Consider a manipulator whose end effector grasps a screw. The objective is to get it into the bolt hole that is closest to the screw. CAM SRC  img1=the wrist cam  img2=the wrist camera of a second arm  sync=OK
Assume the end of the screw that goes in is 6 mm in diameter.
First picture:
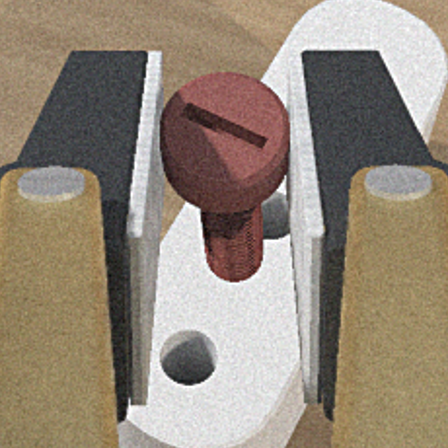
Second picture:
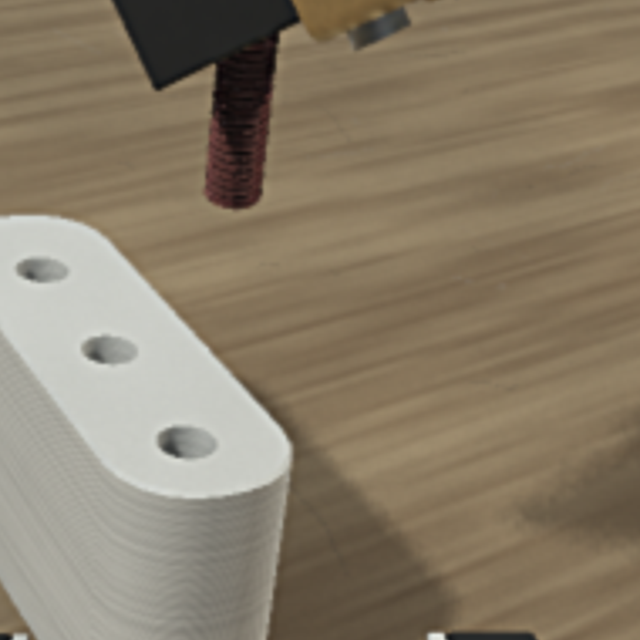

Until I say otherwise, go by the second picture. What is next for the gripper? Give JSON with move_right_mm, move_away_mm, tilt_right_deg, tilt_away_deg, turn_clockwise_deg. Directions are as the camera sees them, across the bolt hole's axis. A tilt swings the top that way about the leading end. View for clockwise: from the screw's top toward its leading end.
{"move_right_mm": -2.1, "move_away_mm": -3.3, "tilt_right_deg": 0, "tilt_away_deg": 5, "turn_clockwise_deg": 0}
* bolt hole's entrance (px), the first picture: (188, 357)
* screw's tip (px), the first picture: (234, 256)
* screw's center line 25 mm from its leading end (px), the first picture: (225, 147)
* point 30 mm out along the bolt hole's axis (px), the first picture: (197, 246)
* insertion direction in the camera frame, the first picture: [-0.06, 0.58, 0.82]
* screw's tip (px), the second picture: (232, 195)
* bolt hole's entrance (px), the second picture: (186, 442)
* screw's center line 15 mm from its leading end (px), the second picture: (246, 57)
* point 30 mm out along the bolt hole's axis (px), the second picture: (212, 186)
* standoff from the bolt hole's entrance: 27.7 mm
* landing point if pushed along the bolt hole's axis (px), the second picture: (207, 428)
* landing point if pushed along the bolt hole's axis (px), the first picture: (222, 357)
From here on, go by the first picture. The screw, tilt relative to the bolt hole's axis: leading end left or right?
right
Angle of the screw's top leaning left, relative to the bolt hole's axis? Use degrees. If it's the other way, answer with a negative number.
+5
